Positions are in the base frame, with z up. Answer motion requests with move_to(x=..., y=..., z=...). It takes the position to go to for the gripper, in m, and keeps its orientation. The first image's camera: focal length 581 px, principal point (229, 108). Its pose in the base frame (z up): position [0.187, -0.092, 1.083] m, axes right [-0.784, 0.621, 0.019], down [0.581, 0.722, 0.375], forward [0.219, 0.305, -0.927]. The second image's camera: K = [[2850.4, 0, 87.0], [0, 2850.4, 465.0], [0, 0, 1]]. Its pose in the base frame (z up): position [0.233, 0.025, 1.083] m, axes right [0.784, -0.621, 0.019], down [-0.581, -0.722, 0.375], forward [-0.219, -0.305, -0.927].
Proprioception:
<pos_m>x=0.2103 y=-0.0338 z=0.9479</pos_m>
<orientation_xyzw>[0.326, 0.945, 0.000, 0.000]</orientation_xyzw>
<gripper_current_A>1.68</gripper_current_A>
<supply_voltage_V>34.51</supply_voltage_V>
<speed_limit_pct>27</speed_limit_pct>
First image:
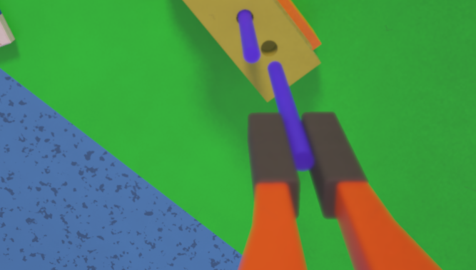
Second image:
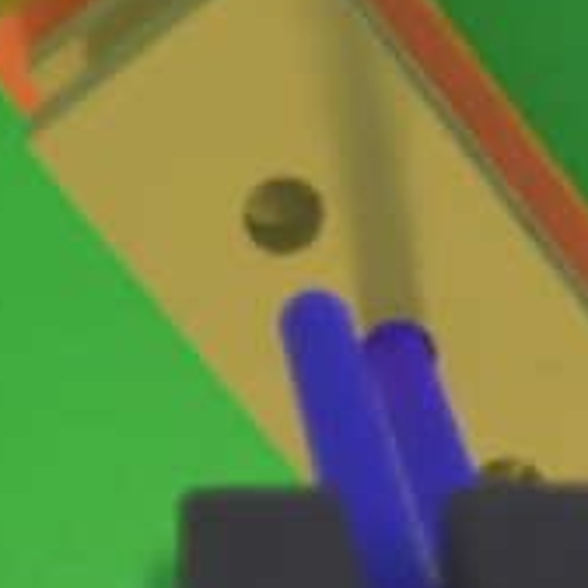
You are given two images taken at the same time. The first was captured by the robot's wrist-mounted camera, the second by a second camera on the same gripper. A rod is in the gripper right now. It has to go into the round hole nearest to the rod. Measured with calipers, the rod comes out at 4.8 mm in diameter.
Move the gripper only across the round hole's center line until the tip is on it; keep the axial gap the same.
move_to(x=0.2103, y=-0.0336, z=0.9479)

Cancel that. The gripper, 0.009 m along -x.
move_to(x=0.2013, y=-0.0338, z=0.9479)

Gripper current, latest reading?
1.68 A
